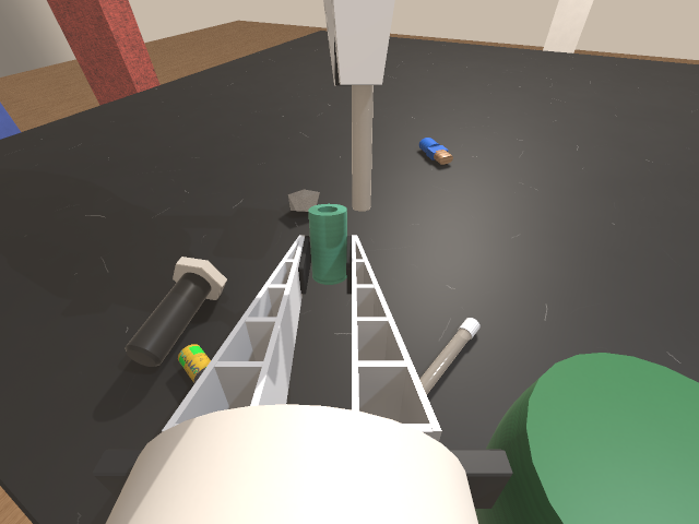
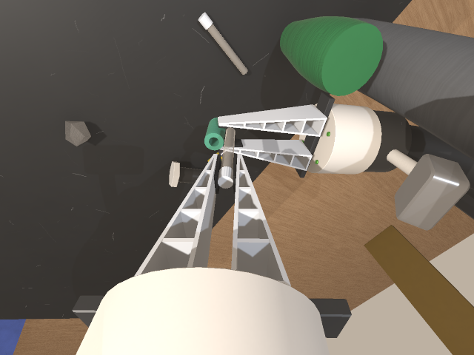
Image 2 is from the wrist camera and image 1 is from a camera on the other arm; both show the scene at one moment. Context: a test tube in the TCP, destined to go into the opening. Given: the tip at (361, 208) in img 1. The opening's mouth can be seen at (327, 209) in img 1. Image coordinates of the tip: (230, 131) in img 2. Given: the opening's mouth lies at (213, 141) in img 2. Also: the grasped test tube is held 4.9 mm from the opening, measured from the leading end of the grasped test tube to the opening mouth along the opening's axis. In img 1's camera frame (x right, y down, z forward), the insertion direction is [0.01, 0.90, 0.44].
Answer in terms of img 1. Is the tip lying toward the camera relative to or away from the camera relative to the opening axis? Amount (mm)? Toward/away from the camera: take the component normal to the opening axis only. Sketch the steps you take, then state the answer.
Img 1: tip at (361, 208), opening at (327, 209)
Img 2: tip at (230, 131), opening at (213, 141)
Let g be the gap along the axis, d the offset away from img 1's camera, and s the offset to the right in img 1
s ≈ 15.6 mm
In img 1 it looks -0.1 mm out along the axis: 0.95 g + 0.3 d - 0.01 s = -0.1
In img 2 it looks 12.7 mm across the axis (right is positive): -0.99 d - 0.13 s = 12.7
Solving: g = 4.8 mm, d = -14.9 mm
Answer: 14.9 mm toward
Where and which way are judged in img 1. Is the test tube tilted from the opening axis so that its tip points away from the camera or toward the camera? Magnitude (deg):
0°
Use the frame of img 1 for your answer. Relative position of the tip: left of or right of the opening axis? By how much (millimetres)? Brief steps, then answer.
Tip at (361, 208), opening at (327, 209)
Gap along the axis ≈ 4.9 mm
Pushed straight in, it lands at (361, 219)
Its miss has a component of 33.5 px right
Scale that way ≈ 2.14 px/mm
Offset = 33.5 / 2.14 = 15.7 mm
Answer: 15.7 mm right
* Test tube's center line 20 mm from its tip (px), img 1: (361, 162)
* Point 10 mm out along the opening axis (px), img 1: (326, 189)
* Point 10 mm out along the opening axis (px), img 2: (212, 147)
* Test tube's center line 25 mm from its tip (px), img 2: (229, 144)
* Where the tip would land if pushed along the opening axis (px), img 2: (230, 128)
